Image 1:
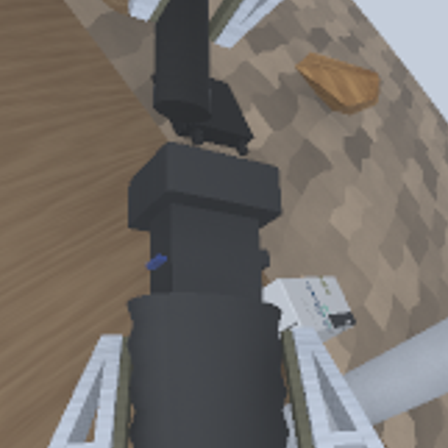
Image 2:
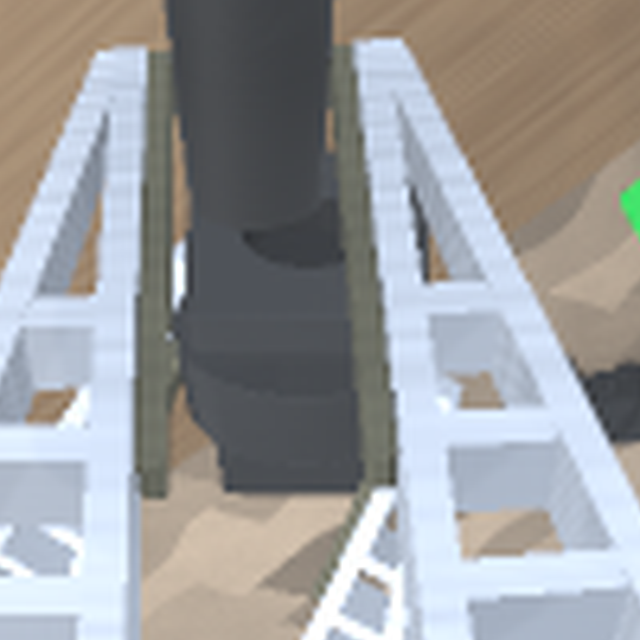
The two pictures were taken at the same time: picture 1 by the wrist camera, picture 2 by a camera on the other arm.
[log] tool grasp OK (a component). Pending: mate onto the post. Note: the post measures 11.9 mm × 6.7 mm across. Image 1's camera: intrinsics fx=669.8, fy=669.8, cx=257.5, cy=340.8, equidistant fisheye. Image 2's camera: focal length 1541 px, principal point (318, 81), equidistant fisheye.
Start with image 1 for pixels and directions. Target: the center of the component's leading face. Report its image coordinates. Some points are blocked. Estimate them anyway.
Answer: (202, 174)
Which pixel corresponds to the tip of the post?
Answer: (182, 111)
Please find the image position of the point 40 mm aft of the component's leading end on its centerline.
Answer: (210, 389)
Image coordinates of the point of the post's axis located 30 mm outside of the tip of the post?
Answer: (185, 261)
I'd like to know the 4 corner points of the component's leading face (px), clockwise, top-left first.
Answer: (167, 139), (281, 166), (232, 202), (126, 182)
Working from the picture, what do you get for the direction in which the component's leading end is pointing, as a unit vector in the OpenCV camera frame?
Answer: [-0.05, -0.98, 0.21]
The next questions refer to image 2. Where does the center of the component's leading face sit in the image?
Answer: (307, 231)
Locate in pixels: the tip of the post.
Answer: (255, 195)
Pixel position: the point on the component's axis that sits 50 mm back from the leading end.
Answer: (301, 390)
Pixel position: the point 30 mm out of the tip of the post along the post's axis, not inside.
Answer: (260, 313)
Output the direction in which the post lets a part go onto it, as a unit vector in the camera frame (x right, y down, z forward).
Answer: [0.02, -0.49, -0.87]
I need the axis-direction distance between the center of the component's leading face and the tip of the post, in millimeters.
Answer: 12 mm
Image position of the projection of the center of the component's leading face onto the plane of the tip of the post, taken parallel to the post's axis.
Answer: (309, 179)
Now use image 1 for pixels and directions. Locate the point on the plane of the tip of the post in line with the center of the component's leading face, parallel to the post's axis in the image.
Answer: (201, 120)
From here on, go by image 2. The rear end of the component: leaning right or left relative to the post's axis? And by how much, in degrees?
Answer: 0°
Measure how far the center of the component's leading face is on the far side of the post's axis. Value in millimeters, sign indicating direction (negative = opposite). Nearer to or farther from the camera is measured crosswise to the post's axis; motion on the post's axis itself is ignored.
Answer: 1
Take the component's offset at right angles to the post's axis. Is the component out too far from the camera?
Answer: Yes
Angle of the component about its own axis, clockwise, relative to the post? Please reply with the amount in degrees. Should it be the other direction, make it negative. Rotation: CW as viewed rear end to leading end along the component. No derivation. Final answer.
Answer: -3
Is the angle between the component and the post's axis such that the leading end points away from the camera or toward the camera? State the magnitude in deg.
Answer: 0°
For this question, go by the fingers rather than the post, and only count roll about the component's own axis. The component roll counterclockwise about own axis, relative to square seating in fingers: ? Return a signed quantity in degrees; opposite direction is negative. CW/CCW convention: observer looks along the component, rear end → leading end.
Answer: -29
